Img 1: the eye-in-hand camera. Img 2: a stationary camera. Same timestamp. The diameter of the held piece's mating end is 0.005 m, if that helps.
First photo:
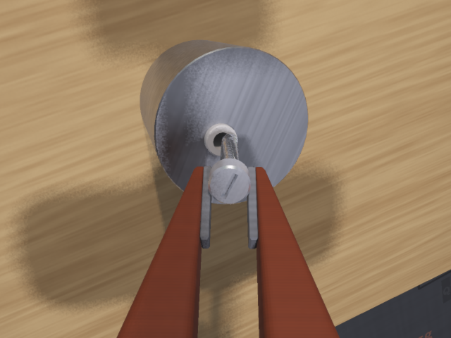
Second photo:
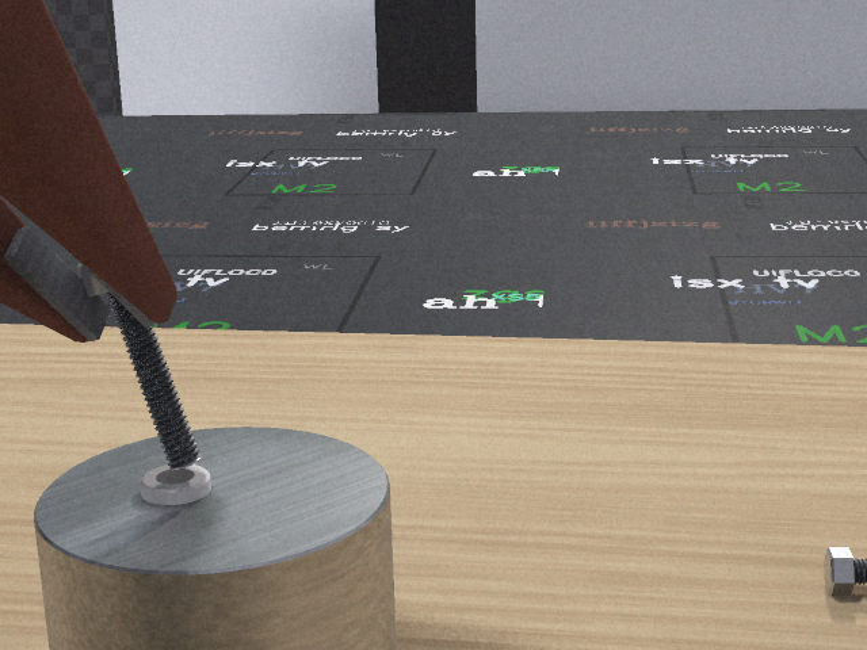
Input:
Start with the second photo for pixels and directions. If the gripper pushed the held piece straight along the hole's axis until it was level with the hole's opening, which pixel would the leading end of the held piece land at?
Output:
[187, 476]
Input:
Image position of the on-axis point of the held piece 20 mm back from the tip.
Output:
[138, 334]
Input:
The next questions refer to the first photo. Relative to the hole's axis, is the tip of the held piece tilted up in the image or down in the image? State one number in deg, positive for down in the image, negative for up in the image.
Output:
0
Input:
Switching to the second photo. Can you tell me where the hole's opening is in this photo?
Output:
[175, 476]
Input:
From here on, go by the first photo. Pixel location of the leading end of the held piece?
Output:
[229, 141]
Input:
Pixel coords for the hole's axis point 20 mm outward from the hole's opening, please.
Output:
[244, 163]
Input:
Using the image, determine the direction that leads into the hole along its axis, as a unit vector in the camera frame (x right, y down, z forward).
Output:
[-0.30, -0.35, 0.89]
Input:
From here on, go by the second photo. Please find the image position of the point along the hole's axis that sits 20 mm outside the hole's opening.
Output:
[163, 344]
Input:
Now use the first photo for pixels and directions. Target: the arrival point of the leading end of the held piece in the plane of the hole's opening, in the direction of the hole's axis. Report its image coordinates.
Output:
[227, 139]
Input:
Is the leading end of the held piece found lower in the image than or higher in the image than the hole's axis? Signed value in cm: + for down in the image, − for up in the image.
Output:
0.0
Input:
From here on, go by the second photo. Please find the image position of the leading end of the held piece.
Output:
[186, 464]
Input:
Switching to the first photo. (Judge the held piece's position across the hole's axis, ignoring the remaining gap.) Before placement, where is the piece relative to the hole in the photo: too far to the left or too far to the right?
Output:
It's too far to the right.
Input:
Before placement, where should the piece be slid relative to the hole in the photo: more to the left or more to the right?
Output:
It should be slid more to the left.
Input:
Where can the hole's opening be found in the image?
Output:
[222, 141]
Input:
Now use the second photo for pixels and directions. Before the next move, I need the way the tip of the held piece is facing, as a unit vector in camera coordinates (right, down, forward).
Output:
[0.31, 0.94, 0.16]
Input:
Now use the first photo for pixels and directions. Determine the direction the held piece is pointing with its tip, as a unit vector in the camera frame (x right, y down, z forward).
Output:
[0.01, -0.38, 0.93]
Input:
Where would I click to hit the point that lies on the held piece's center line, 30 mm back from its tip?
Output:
[229, 182]
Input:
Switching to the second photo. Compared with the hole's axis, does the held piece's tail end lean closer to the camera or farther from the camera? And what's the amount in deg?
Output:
Farther, 11 degrees
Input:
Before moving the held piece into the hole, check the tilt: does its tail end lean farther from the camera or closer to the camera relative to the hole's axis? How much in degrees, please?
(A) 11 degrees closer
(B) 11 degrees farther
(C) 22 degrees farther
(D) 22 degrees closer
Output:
B
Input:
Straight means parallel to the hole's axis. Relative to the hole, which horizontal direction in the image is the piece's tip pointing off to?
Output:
Right
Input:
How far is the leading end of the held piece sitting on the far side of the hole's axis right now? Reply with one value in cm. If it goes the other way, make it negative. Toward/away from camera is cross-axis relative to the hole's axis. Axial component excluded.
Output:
-0.1
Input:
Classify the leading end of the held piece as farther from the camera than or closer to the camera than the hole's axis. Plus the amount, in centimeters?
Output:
Closer, 0.1 cm
